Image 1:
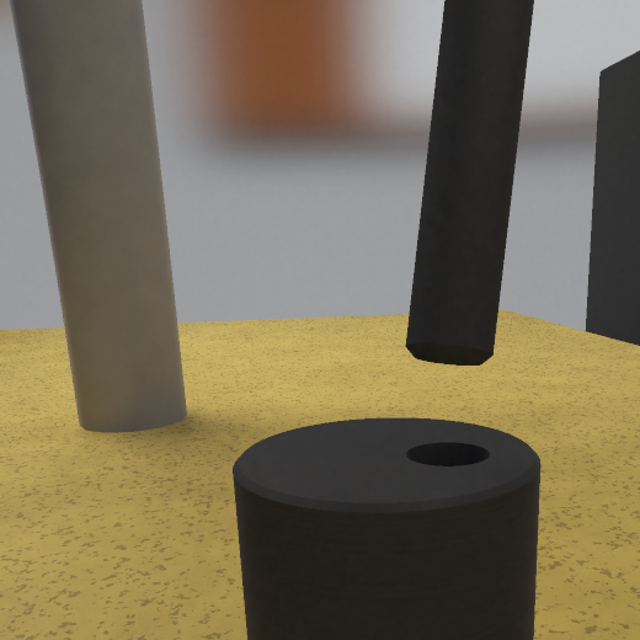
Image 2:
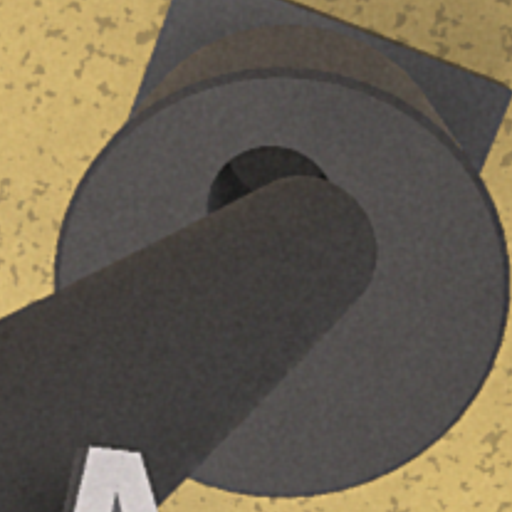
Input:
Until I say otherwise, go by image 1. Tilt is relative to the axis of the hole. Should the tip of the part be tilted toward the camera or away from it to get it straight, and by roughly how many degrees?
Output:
Away from the camera, 16°
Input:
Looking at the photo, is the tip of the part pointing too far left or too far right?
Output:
It's pointing too far left.
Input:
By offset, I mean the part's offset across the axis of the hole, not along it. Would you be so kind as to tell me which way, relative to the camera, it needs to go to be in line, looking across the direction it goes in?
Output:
Away from the camera
